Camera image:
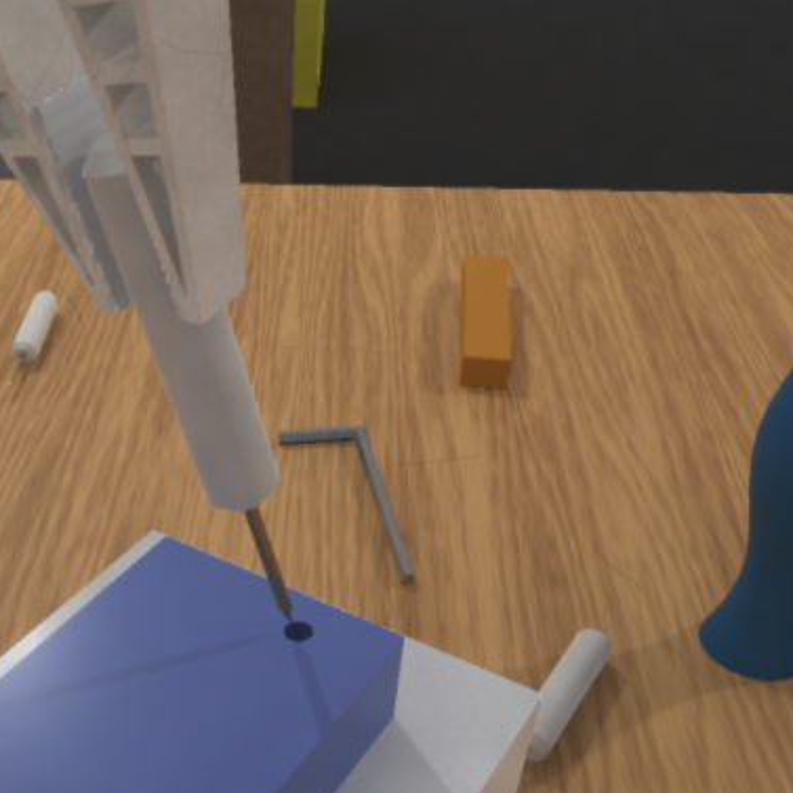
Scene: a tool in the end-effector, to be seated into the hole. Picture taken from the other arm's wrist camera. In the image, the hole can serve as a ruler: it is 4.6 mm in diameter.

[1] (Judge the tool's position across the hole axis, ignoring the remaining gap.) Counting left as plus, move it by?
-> -1.3 mm
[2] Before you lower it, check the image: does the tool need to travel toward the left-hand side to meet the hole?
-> No
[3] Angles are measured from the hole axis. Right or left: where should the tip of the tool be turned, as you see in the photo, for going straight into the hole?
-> left
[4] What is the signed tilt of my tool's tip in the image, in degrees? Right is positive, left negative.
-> 16°
